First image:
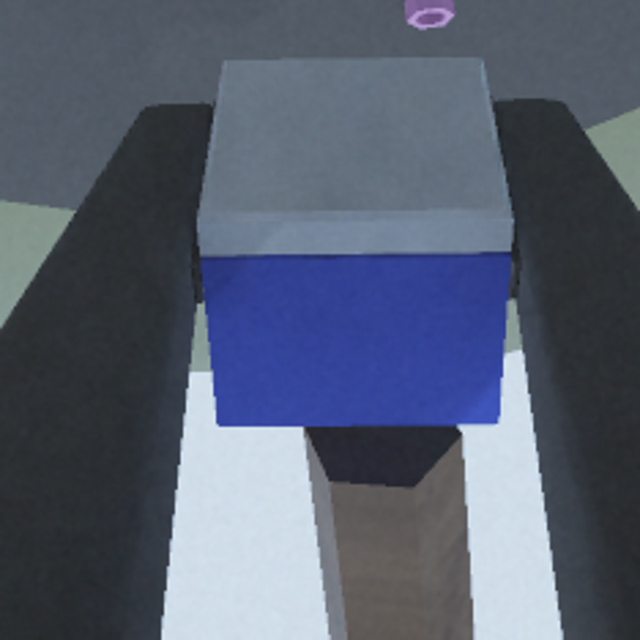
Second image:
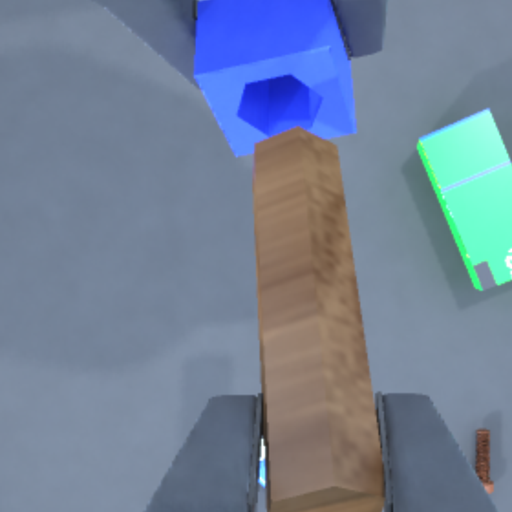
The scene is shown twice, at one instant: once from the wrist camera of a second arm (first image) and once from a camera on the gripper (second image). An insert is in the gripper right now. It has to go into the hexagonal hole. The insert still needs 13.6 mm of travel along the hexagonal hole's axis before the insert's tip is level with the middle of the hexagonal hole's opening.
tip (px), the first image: [381, 428]
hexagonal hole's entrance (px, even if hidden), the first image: [356, 331]
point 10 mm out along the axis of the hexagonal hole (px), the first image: [357, 403]
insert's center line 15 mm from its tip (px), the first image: [391, 537]
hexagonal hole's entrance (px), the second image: [279, 106]
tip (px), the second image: [294, 162]
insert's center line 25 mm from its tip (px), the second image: [304, 274]
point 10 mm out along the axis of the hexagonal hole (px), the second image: [280, 148]
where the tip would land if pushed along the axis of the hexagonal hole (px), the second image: [291, 104]
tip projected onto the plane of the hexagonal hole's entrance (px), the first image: [381, 330]

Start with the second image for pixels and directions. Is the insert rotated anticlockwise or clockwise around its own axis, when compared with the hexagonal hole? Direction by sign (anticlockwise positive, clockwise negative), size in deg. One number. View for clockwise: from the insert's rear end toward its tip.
9

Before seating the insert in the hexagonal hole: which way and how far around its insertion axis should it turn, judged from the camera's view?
clockwise 9°

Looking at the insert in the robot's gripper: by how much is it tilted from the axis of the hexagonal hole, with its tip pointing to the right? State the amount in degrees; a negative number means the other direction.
-2

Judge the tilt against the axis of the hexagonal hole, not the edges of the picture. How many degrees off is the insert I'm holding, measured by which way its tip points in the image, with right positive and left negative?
-2°

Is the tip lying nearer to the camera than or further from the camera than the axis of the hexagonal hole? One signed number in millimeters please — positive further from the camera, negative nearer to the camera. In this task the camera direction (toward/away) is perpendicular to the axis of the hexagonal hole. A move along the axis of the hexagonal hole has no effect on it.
-0.6

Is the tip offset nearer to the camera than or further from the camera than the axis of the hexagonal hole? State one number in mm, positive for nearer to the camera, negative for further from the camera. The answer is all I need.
0.6

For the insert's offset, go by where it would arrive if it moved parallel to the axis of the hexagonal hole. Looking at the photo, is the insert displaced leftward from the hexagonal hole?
No

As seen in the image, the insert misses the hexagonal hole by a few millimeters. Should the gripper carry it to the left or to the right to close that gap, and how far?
To the left, 2.3 mm

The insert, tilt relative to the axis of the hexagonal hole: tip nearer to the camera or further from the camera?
further
